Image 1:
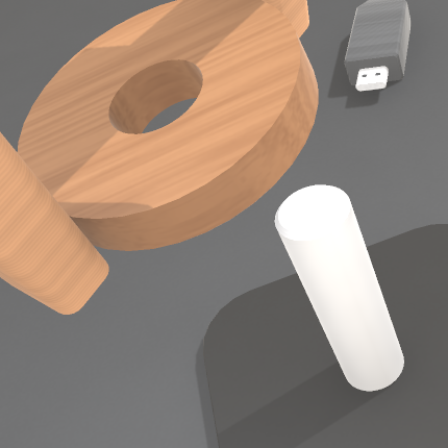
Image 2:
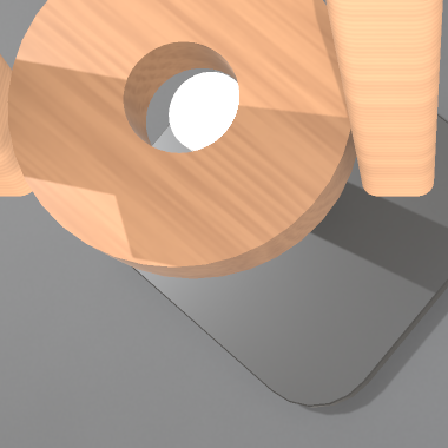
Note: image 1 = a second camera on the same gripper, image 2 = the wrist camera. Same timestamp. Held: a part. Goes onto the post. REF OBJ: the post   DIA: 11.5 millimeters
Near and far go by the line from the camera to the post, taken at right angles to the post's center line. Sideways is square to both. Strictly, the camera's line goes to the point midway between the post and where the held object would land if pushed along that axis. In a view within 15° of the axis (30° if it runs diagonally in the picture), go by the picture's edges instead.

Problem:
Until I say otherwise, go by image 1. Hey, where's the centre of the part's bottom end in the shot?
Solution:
(181, 132)
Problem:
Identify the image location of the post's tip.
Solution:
(310, 208)
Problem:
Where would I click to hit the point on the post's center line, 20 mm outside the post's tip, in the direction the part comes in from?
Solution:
(264, 92)
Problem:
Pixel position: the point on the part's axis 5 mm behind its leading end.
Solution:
(161, 103)
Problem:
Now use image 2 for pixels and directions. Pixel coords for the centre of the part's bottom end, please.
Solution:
(200, 119)
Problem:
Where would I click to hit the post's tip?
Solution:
(205, 109)
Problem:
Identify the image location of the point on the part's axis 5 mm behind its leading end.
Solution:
(185, 102)
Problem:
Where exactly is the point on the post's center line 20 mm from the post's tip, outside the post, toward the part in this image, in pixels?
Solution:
(127, 41)
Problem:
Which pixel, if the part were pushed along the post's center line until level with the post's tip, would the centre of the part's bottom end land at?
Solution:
(258, 168)
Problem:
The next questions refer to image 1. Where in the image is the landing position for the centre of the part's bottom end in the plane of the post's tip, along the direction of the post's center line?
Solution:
(232, 229)
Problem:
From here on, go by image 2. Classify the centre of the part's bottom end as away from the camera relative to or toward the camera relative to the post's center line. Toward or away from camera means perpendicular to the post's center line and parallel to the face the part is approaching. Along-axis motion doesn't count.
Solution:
Toward
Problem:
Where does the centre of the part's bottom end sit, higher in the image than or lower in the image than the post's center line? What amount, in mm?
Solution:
1.4 mm lower
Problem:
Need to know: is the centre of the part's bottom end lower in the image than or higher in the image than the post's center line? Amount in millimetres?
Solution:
1.4 mm lower
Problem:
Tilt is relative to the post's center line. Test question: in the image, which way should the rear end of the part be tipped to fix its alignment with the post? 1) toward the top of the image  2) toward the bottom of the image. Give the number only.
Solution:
2
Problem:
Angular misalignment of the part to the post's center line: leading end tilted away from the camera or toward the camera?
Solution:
Away
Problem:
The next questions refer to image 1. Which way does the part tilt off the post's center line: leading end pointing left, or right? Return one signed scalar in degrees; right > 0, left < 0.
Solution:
+6
